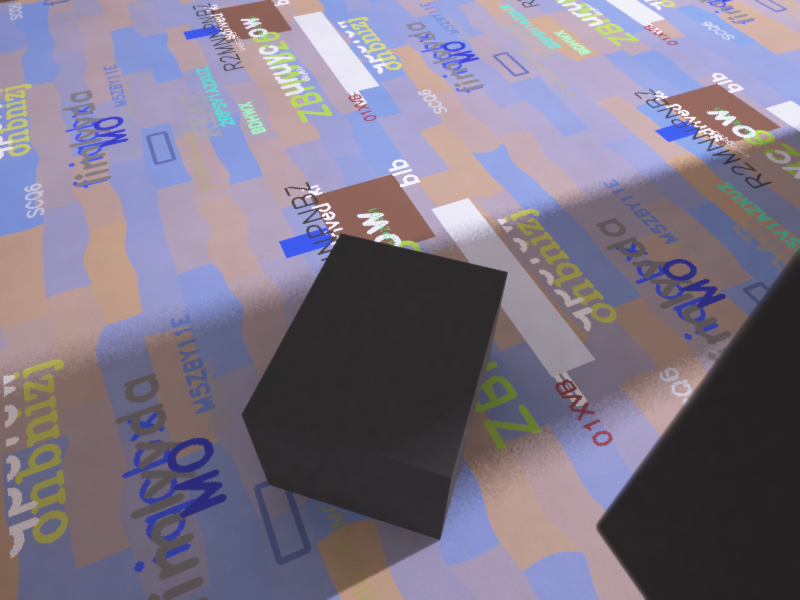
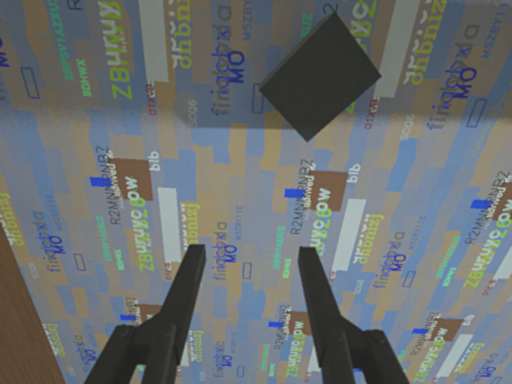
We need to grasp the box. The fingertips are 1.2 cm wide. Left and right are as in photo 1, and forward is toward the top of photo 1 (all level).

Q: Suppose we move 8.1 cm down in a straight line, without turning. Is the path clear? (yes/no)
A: yes
